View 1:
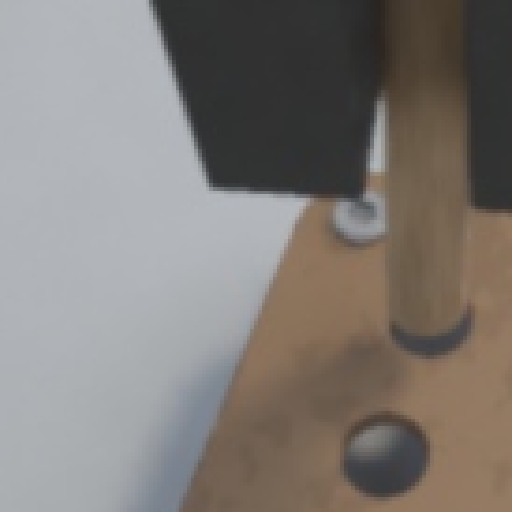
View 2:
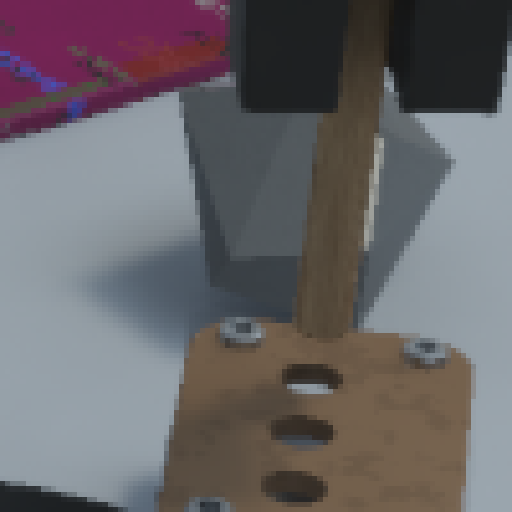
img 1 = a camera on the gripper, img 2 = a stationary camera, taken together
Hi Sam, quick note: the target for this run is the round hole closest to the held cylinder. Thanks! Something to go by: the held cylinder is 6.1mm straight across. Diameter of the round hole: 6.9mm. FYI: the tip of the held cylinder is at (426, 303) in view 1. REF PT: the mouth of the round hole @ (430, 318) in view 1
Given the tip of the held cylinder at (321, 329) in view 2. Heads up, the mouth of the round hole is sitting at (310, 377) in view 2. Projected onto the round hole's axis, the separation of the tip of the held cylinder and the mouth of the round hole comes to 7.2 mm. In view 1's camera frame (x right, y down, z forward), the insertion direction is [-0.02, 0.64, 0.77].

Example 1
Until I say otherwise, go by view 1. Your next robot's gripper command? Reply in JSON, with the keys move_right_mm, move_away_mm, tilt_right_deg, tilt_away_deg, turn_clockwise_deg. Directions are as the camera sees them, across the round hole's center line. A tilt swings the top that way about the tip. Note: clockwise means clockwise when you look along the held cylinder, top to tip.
{"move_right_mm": 0.3, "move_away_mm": 2.4, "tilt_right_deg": -2, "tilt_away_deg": -1, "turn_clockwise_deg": 0}
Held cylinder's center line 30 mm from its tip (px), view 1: (429, 66)
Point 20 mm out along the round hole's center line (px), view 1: (425, 186)
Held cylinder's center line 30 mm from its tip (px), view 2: (357, 62)
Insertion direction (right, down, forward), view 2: [-0.02, 0.81, 0.59]
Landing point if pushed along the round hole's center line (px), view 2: (314, 389)
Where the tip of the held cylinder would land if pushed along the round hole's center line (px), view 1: (428, 346)
